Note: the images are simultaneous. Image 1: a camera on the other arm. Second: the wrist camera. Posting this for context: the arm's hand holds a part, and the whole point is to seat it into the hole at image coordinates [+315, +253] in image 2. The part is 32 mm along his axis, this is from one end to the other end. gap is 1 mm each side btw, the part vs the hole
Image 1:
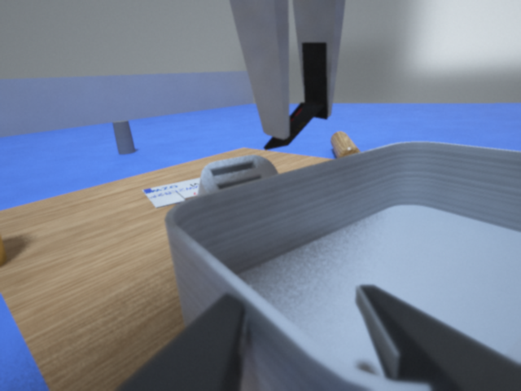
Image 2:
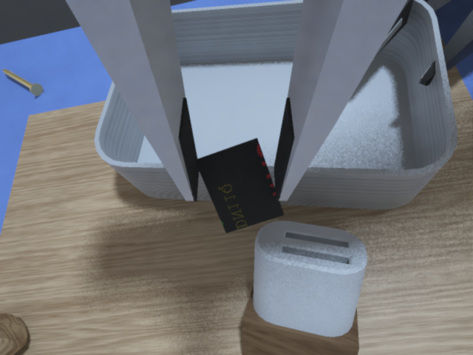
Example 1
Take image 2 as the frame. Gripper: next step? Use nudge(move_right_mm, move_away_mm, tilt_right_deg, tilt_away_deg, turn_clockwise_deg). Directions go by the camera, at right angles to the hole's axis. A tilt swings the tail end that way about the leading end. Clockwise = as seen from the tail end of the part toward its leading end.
nudge(24.3, -0.9, 21, -2, 16)
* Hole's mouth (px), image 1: (234, 168)
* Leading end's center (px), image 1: (276, 146)
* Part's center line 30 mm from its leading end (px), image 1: (311, 106)
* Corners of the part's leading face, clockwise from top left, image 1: (263, 147), (286, 143), (288, 145), (265, 150)
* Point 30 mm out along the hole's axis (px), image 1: (246, 129)
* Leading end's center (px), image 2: (254, 223)
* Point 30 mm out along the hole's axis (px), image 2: (324, 186)
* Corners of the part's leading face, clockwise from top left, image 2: (226, 230), (283, 212), (284, 215), (226, 233)
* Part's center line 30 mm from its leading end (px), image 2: (227, 154)
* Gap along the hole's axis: 10.7 mm
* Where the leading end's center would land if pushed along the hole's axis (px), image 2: (254, 245)
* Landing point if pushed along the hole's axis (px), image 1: (270, 158)
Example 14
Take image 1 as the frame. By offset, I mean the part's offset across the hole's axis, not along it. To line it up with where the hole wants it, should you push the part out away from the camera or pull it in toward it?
Pull in
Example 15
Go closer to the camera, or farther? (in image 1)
Closer.
